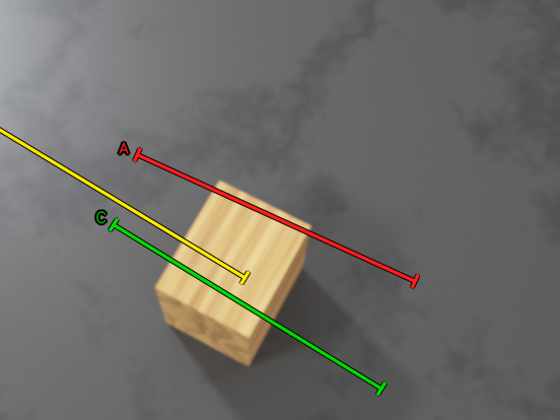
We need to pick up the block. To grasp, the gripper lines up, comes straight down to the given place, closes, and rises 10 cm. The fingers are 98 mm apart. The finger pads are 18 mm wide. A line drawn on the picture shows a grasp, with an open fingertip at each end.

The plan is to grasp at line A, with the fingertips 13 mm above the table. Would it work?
Yes
